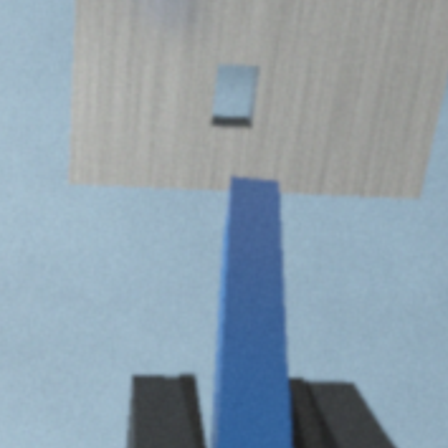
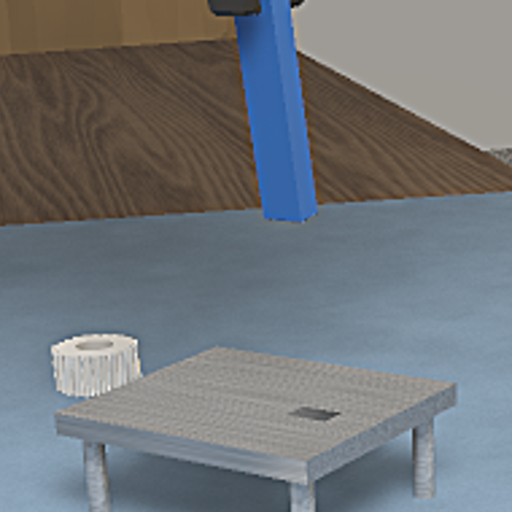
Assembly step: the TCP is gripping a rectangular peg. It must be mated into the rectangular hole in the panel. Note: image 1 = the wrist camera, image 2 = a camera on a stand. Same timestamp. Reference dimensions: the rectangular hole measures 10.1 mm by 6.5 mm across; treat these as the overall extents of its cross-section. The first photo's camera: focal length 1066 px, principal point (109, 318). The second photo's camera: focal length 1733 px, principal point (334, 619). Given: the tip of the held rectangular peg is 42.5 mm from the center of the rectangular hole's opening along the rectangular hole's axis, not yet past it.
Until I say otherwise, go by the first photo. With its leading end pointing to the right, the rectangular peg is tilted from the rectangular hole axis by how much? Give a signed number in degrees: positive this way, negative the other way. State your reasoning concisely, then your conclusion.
Leading end at (250, 213)
30 mm back along its center line: (248, 346)
If it were straight, that would be at (290, 350)
The difference has a component of 39.0 px to the left
At about 10.46 px/mm, that's 39.0 / 10.46 = 3.7 mm
Its tail end leans asin(3.7 / 30) = 7° that way, so its leading end points to the right
So: 7

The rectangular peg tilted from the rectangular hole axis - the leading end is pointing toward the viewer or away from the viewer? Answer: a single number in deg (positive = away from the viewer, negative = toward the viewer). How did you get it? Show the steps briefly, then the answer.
Leading end at (250, 213)
30 mm back along its center line: (248, 346)
If it were straight, that would be at (290, 350)
The difference has a component of 14.1 px toward the viewer
At about 8.57 px/mm, that's 14.1 / 8.57 = 1.6 mm
Its tail end leans asin(1.6 / 30) = 3° that way, so its leading end points away from the viewer
So: 3

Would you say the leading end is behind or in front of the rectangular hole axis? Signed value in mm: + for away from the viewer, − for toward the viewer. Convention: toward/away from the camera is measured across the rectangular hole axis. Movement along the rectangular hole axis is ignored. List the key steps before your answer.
The first photo: leading end at (250, 213), rectangular hole at (235, 96)
The second photo: leading end at (290, 216), rectangular hole at (313, 413)
Let g be the gap along the axis, d the offset away from the first photo's camera, and s the offset to the right in the first photo
s ≈ -2.8 mm
In the first photo it looks 13.6 mm out along the axis: 0.36 g + 0.93 d + 0.02 s = 13.6
In the second photo it looks 39.7 mm out along the axis: 0.95 g - 0.07 d + 0.3 s = 39.7
Solving: g = 42.5 mm, d = -1.8 mm
So: -1.8
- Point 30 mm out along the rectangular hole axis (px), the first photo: (262, 176)
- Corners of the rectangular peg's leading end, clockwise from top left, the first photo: (230, 174), (279, 179), (269, 250), (222, 245)
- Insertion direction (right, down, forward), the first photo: [-0.02, -0.53, 0.85]
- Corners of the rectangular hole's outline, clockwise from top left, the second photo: (285, 414), (303, 406), (341, 412), (324, 421)
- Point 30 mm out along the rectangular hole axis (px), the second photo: (306, 274)
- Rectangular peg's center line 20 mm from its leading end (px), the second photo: (276, 118)
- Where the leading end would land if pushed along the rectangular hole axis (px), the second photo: (302, 417)
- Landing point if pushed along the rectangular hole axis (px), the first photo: (214, 91)

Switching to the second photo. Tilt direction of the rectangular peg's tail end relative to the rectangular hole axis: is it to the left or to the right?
Left

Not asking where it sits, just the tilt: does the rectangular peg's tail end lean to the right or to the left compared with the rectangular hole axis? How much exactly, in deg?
5° left

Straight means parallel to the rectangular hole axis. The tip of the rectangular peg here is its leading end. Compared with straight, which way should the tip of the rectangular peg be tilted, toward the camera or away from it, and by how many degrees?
Toward the camera, 6°

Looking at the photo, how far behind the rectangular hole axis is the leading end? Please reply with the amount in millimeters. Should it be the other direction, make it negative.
-2.3

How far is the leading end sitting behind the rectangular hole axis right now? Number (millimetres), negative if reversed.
-2.3
